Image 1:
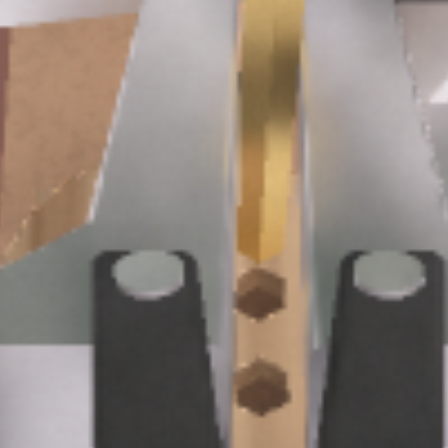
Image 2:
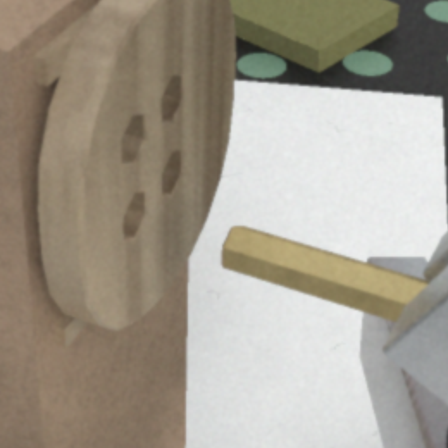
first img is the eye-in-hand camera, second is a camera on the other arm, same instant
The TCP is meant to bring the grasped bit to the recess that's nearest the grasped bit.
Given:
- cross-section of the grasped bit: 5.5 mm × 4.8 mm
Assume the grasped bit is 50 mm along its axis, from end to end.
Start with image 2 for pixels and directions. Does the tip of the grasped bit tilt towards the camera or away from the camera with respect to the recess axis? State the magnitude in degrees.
away, 2.2°

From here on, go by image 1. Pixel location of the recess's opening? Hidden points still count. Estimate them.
(258, 292)

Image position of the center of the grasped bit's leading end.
(259, 239)

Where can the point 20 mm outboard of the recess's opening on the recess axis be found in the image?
(257, 200)

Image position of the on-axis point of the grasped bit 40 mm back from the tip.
(272, 24)

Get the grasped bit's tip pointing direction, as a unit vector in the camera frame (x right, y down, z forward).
[-0.03, 0.57, 0.82]

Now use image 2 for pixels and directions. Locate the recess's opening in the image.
(135, 216)

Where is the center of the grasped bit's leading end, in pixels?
(229, 245)

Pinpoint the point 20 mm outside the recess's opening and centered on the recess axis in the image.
(298, 265)

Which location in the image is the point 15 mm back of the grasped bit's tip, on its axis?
(357, 284)

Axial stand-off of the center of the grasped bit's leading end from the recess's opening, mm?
11.9 mm

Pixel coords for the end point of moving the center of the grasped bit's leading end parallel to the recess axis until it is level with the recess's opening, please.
(135, 216)

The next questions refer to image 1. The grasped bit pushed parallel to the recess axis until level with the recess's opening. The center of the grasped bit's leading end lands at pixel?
(259, 292)
